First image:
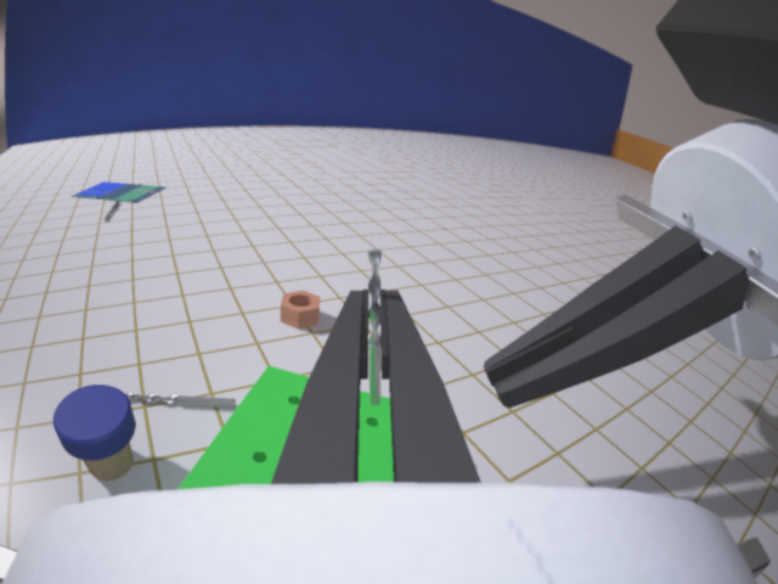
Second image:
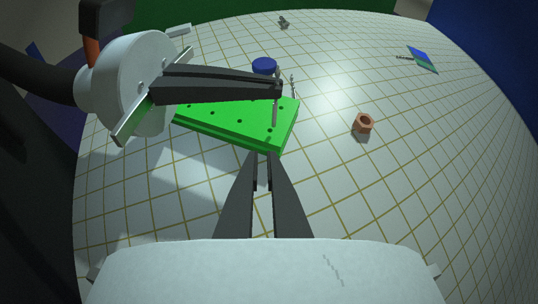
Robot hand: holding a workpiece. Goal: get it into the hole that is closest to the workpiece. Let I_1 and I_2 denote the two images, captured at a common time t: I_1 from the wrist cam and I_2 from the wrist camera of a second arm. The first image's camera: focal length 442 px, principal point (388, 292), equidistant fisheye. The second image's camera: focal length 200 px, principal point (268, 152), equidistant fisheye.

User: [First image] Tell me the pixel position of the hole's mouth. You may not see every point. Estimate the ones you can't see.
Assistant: (373, 421)
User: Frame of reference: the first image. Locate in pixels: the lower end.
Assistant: (375, 402)
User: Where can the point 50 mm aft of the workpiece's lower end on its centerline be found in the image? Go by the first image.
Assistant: (374, 255)
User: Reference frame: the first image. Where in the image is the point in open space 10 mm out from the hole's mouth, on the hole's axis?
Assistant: (376, 398)
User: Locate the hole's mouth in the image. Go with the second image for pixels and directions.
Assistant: (269, 130)
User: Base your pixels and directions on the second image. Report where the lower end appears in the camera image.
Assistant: (273, 126)
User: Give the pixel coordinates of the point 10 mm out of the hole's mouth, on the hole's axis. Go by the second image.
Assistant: (270, 122)
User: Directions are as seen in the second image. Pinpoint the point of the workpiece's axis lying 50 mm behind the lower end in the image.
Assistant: (277, 68)
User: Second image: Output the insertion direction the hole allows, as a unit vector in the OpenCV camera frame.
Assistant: [-0.01, 0.52, 0.85]
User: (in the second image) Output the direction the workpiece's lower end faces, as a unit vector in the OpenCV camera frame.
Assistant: [-0.04, 0.62, 0.79]
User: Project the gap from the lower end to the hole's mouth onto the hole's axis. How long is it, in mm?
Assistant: 6 mm
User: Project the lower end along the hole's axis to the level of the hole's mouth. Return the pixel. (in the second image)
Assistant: (273, 130)
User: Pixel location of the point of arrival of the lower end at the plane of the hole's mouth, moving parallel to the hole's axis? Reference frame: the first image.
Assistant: (373, 415)
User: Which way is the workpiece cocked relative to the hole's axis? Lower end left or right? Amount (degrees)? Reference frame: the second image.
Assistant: Left, 1°
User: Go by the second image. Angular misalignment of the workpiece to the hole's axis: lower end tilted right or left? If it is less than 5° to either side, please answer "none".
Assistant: none
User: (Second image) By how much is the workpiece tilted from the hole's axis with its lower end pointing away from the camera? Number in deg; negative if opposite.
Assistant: -7
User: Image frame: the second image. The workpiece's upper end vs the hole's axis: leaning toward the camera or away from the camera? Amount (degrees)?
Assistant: Away, 7°
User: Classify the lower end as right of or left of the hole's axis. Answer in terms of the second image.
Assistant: Right
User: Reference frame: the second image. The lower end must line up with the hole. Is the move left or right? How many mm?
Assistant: Left, 3 mm
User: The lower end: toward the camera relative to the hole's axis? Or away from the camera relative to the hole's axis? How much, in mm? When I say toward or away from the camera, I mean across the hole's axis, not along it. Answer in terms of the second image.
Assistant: 0 mm
